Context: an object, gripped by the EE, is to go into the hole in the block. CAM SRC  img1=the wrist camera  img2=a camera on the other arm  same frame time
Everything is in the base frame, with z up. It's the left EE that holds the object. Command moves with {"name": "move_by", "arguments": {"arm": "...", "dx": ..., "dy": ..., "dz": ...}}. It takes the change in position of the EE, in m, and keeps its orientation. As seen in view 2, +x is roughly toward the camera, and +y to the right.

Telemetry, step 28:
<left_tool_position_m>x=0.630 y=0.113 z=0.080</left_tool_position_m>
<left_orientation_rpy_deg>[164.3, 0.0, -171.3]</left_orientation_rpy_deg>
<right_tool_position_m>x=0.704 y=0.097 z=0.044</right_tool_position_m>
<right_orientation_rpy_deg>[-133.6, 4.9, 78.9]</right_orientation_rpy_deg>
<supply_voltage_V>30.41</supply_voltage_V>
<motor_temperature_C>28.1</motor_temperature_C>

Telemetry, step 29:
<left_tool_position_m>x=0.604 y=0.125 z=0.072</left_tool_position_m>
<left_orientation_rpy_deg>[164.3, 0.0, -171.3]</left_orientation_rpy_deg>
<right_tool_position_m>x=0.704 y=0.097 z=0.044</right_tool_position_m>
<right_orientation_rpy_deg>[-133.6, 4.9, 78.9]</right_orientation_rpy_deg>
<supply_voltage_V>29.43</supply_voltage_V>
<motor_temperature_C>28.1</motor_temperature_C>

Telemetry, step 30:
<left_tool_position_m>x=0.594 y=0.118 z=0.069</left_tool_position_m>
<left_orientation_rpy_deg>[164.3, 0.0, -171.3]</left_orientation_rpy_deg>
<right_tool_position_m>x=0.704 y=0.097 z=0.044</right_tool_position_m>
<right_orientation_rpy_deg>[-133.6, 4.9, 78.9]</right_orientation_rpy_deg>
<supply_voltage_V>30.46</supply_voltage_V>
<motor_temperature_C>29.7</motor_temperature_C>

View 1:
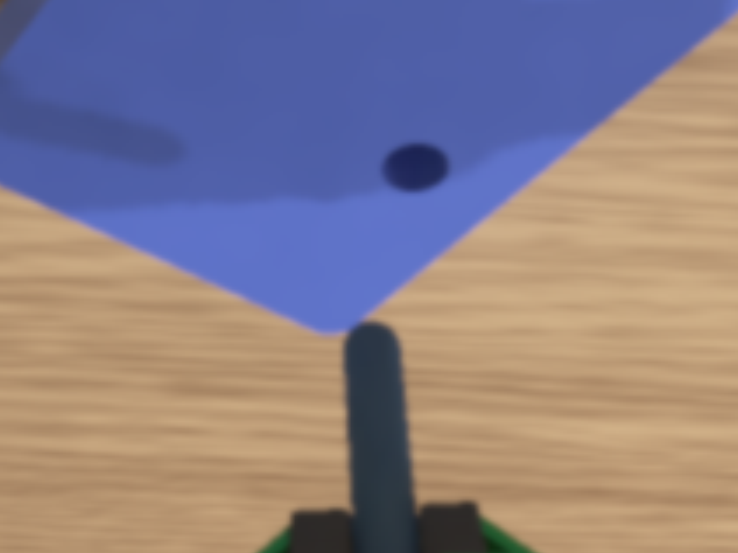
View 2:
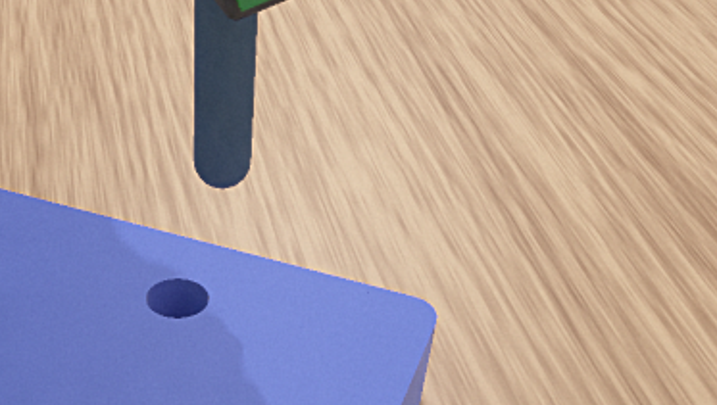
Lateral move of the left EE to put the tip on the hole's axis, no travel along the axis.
{"name": "move_by", "arguments": {"arm": "left", "dx": -0.007, "dy": -0.005, "dz": 0.000}}
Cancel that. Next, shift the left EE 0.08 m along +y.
{"name": "move_by", "arguments": {"arm": "left", "dx": 0.000, "dy": 0.080, "dz": 0.000}}
